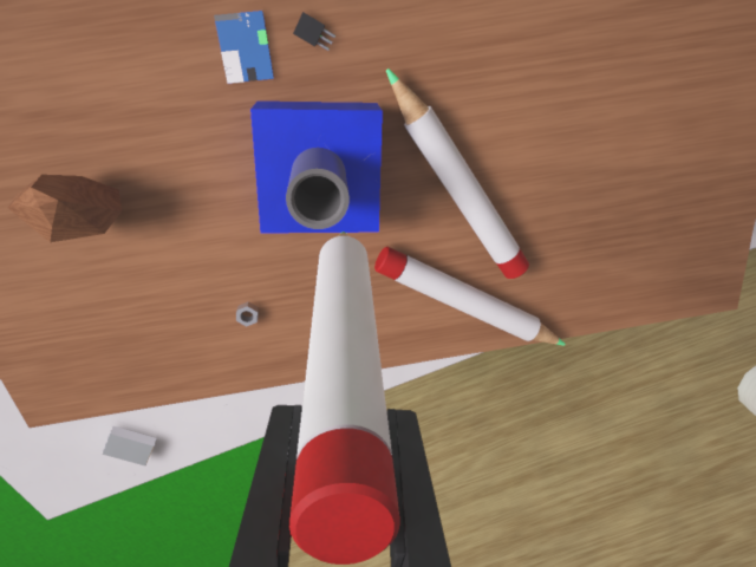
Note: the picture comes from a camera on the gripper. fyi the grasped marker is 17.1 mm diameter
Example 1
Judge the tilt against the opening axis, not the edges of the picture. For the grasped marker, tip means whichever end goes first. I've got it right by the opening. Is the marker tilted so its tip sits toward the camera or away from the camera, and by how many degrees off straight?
Tip away from the camera, 3°
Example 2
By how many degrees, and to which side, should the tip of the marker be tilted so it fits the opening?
2° to the left
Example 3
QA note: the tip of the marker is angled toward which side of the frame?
Right
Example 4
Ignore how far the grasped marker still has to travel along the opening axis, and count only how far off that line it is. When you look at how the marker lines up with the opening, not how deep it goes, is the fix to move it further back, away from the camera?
No
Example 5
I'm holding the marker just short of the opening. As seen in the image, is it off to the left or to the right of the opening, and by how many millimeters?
To the right, 11 mm
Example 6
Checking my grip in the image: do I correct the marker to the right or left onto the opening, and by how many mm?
Left, 11 mm
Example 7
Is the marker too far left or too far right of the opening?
right
